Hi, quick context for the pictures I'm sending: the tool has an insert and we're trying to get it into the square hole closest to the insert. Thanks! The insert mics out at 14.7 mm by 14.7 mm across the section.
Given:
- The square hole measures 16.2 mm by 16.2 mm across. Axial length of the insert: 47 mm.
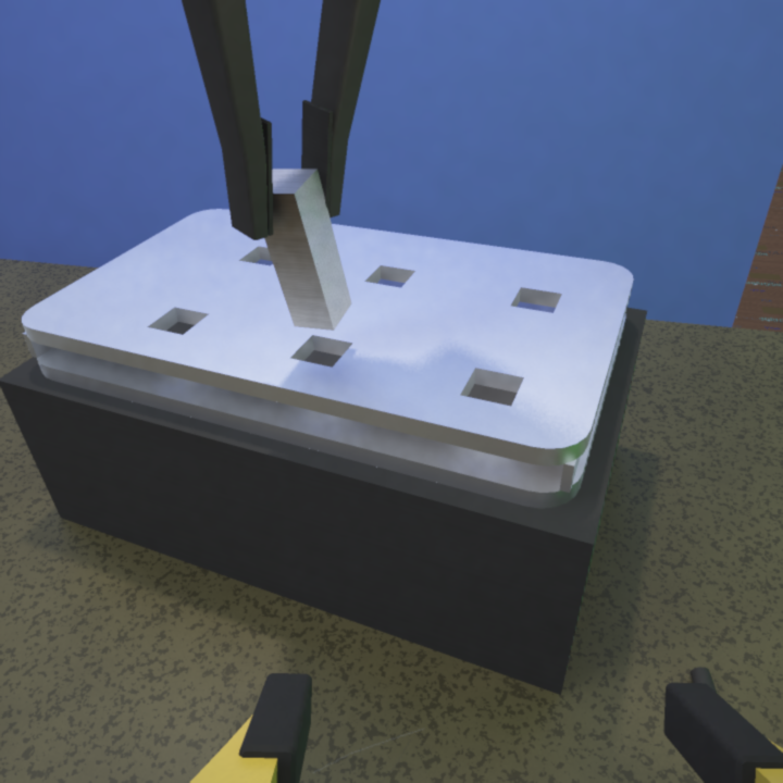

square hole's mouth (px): [321, 350]
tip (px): [323, 314]
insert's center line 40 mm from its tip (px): [290, 204]
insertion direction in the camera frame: [0.03, 0.81, 0.59]
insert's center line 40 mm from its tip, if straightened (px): [311, 196]
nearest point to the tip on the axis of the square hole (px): [318, 314]
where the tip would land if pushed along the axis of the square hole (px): [327, 351]

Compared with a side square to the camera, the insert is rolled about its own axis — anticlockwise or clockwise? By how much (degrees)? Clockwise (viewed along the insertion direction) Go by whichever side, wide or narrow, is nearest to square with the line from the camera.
clockwise, 35 degrees

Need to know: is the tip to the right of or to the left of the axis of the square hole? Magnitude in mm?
right, 1.7 mm

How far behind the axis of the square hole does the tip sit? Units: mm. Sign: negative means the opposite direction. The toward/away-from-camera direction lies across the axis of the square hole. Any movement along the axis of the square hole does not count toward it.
-1.0

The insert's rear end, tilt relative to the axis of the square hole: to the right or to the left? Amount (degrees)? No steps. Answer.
left, 9 degrees

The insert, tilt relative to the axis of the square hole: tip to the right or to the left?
right

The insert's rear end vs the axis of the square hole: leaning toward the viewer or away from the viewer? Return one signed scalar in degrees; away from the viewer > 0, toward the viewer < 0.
-5

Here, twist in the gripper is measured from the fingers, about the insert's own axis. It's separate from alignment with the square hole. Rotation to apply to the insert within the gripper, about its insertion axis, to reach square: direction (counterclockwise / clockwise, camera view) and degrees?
clockwise, 23°

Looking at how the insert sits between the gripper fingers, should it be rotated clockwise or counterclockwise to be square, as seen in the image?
Clockwise
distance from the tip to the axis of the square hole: 2.0 mm
